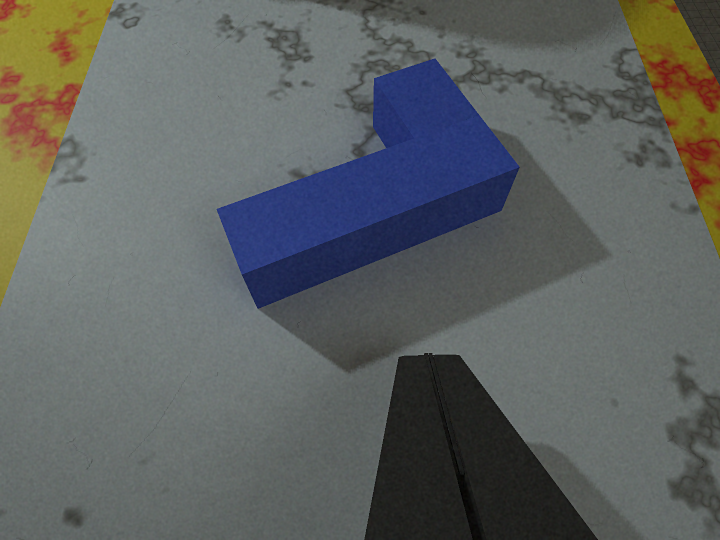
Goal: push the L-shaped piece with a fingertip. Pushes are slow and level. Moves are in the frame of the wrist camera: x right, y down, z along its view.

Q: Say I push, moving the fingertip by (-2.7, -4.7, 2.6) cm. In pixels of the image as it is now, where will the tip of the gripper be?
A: (331, 199)

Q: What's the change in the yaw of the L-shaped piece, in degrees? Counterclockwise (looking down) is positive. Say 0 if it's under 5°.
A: -21

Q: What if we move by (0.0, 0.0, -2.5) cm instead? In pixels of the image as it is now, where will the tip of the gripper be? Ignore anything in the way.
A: (443, 386)

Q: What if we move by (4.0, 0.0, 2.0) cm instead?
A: (550, 351)
